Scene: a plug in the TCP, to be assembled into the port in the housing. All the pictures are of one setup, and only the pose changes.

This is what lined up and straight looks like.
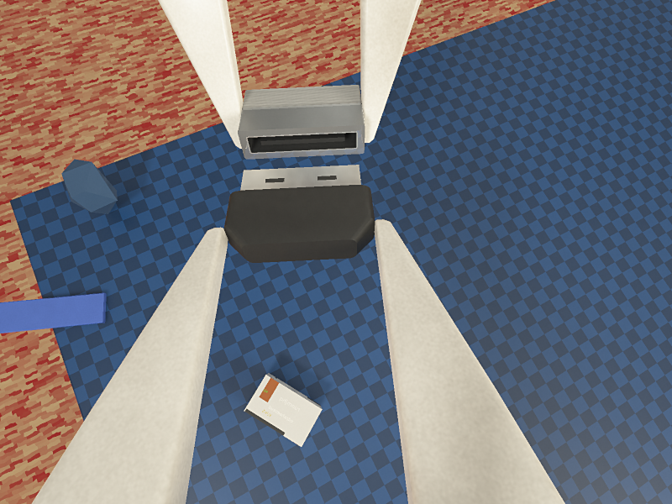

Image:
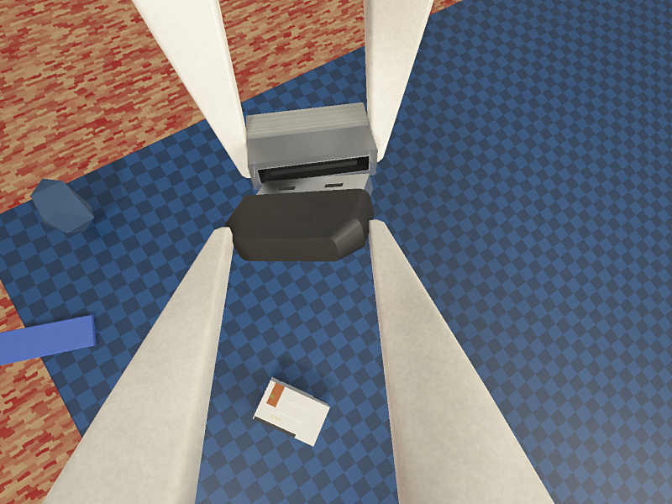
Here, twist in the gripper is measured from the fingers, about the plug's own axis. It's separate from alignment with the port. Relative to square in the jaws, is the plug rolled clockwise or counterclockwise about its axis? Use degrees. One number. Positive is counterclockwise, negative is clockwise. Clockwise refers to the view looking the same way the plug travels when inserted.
13
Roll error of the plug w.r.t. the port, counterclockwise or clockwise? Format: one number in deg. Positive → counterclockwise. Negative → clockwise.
14
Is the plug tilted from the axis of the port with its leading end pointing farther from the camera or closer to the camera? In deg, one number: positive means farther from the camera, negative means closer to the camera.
13
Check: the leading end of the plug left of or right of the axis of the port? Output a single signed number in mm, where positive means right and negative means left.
0.1
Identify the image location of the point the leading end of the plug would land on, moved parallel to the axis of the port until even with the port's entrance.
(314, 169)
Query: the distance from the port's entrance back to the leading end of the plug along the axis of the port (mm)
6.5 mm

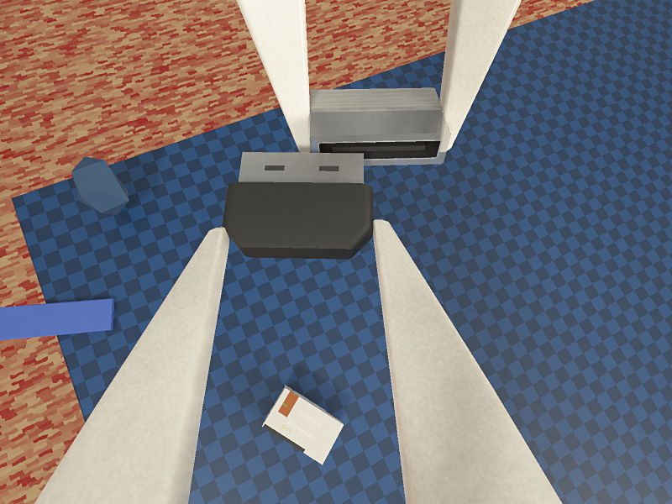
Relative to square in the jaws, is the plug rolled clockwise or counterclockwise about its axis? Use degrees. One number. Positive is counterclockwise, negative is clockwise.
1
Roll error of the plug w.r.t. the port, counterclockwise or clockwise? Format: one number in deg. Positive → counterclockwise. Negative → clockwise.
2
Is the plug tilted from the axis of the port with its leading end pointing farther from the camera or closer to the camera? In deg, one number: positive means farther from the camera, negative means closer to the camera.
-16
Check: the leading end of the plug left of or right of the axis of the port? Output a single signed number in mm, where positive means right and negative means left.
-22.0
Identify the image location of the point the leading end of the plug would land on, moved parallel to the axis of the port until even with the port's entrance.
(303, 152)
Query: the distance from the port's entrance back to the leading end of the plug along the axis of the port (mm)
2.3 mm

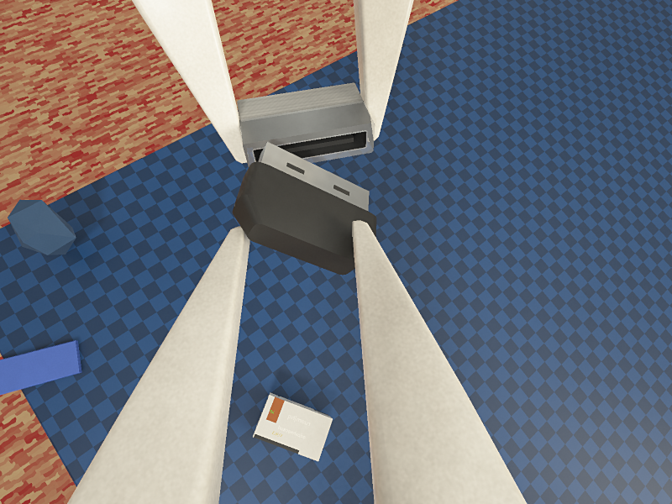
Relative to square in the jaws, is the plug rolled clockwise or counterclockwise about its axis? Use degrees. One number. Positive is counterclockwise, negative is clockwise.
-32
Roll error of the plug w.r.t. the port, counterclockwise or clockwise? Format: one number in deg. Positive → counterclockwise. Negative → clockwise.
-32
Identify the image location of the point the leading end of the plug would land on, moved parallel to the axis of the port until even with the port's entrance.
(311, 155)
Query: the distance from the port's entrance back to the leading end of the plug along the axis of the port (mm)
8.4 mm

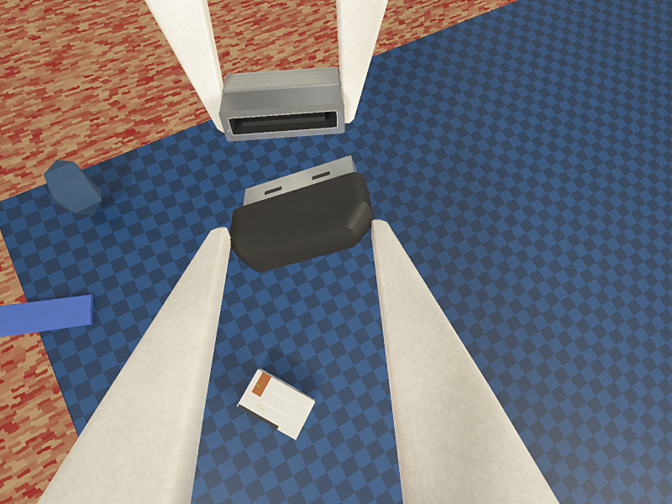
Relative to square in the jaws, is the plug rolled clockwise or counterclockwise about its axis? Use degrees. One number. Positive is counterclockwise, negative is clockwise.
17
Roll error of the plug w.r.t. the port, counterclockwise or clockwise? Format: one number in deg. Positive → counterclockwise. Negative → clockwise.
17
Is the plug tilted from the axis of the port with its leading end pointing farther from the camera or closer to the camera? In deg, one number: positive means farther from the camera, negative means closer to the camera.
4
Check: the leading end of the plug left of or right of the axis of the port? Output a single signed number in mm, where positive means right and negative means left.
4.8
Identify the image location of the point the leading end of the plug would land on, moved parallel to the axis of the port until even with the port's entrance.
(298, 134)
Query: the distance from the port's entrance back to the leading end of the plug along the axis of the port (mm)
22.2 mm

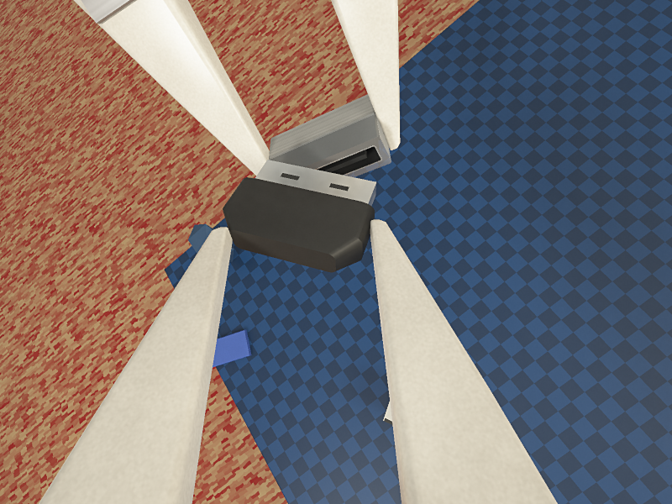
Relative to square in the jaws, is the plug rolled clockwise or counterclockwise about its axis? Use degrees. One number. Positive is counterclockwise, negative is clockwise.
0
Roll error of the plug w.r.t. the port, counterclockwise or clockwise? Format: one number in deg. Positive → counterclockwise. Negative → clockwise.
-24
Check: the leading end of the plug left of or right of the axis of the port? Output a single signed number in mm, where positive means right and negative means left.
-2.0
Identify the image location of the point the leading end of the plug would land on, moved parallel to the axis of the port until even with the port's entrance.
(320, 160)
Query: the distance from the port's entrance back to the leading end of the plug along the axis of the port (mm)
7.4 mm

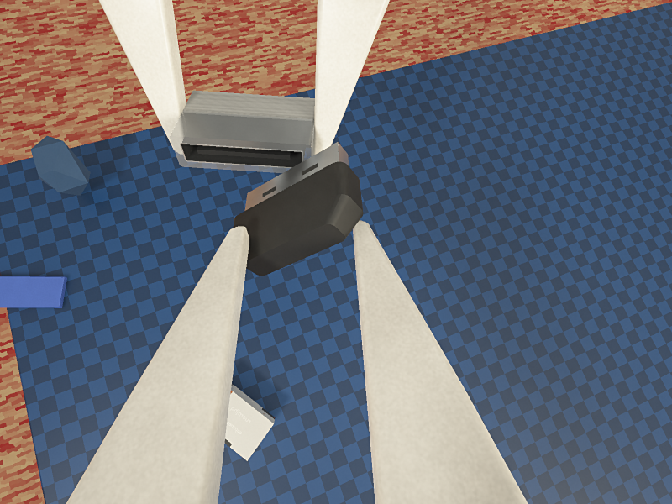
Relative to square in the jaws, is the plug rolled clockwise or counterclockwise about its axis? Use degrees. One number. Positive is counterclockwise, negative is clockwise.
32
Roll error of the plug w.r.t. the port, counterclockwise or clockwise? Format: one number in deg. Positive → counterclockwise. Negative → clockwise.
36
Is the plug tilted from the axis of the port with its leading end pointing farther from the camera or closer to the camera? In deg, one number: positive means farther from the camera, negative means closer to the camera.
2
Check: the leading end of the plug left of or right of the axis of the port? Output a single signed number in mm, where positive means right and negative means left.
16.0
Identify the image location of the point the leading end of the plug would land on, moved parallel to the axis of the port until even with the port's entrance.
(295, 170)
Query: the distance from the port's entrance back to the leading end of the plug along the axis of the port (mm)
1.5 mm

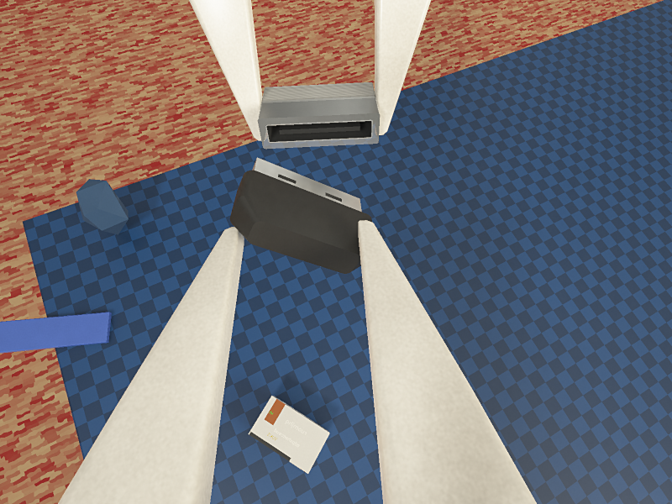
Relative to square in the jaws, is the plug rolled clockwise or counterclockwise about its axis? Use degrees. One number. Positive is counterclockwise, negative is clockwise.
-29
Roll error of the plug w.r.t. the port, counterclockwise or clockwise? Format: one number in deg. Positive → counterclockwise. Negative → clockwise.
-29
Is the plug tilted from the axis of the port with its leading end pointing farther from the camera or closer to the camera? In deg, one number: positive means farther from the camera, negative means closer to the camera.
4
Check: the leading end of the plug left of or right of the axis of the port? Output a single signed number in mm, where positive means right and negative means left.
-3.8
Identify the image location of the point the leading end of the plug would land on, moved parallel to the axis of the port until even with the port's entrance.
(308, 146)
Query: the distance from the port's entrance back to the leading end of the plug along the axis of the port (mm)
21.6 mm
